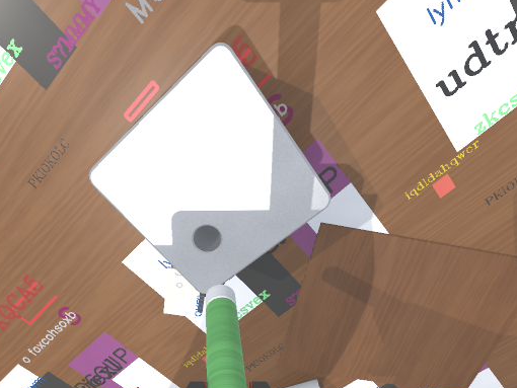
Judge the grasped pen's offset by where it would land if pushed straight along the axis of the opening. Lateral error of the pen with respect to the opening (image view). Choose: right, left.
Right
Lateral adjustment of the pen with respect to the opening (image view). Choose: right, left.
Left
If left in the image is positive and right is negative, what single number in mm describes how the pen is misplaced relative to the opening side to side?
-7.3 mm
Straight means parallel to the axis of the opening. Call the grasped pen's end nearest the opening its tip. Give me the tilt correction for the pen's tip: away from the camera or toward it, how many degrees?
Away from the camera, 5.2°
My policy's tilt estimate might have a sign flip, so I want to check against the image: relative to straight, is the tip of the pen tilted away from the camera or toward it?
The tip is tilted toward the camera.
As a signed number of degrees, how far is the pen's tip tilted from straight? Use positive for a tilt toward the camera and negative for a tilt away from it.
+5.2°
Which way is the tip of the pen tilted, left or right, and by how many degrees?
Left, 4.3 degrees
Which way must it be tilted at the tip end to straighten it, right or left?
right
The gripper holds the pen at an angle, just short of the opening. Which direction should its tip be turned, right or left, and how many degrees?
Right, 4.3 degrees
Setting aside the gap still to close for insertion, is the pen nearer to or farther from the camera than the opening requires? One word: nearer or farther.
farther
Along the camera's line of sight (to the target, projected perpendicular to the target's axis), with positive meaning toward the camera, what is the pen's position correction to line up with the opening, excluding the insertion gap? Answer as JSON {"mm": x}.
{"mm": 11.3}
